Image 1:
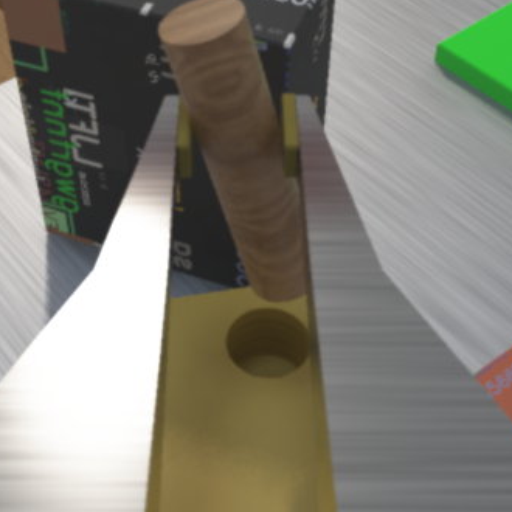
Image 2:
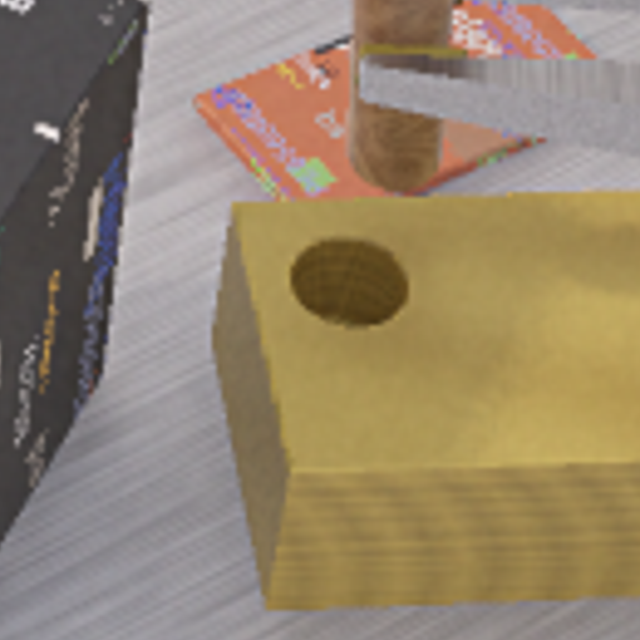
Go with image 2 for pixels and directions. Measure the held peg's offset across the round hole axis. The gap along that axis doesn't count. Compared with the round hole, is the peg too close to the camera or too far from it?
Too far
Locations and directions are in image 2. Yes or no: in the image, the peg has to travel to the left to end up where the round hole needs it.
Yes
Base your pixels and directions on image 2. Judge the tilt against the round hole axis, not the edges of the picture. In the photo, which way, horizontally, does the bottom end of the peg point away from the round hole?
Right
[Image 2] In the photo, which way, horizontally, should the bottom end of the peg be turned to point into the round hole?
Left
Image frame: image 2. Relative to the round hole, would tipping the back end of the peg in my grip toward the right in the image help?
Yes
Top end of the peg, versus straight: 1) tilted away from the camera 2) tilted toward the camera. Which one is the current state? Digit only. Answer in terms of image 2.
2
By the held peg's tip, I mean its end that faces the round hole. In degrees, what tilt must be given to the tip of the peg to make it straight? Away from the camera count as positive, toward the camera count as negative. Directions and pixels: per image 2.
-16°
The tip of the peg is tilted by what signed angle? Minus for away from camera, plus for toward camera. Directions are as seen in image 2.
-16°
